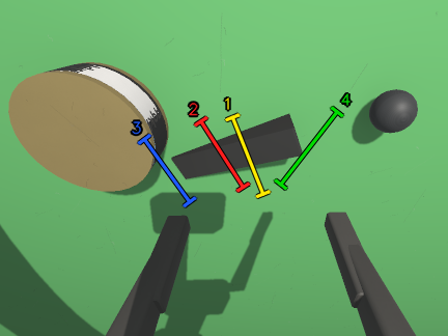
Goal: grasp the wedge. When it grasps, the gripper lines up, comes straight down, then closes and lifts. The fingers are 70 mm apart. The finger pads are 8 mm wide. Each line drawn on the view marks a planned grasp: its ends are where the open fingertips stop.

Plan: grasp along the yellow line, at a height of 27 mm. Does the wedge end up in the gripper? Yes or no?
No
